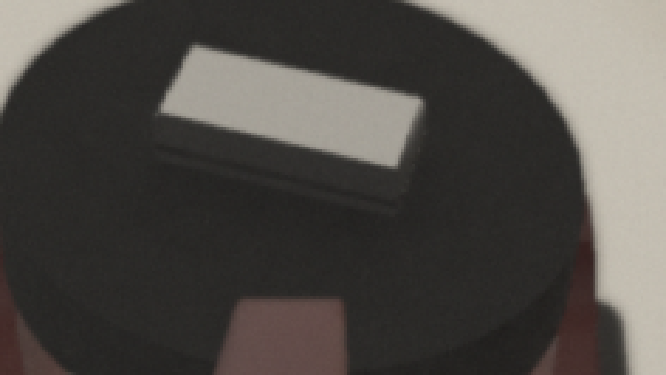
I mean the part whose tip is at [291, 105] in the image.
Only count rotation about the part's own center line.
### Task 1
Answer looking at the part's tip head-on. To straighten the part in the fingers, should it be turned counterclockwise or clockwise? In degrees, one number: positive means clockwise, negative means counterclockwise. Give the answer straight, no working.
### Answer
-16.2

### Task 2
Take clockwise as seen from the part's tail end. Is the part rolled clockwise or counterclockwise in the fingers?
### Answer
Counterclockwise

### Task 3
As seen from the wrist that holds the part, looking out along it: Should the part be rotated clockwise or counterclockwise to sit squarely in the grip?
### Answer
Clockwise

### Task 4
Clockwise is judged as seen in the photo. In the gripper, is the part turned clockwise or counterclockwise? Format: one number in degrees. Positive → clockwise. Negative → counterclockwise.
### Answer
16.2
